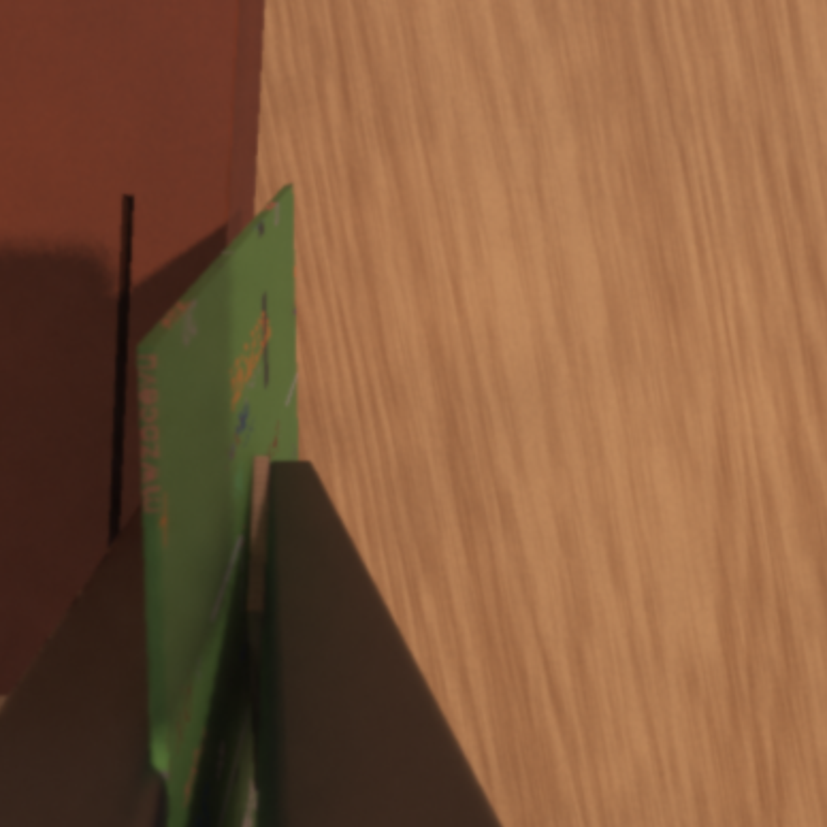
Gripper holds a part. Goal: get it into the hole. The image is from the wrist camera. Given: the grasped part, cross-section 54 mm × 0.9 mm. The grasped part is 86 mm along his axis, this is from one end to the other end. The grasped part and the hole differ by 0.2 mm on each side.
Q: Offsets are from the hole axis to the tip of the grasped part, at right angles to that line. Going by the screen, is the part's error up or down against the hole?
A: The error is up on the screen.
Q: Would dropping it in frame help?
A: Yes
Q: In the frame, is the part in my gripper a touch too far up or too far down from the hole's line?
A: up
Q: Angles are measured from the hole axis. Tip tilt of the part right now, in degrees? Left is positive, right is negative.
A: -3°
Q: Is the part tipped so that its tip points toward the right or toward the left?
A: Its tip points toward the right.
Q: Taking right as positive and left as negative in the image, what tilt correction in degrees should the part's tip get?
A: -3°
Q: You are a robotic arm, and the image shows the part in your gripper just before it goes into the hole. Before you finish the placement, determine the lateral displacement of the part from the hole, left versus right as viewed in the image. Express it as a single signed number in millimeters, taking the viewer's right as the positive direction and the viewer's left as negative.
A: +20.3 mm
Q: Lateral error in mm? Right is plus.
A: 20.3 mm
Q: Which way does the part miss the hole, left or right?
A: right
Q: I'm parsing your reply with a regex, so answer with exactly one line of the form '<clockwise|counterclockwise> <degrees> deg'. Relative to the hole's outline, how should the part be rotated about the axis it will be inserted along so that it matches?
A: clockwise 4 deg
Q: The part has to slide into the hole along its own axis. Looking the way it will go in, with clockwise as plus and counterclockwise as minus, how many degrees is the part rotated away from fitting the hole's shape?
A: -4°
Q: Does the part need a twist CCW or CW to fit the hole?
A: It needs a 4° twist CW.
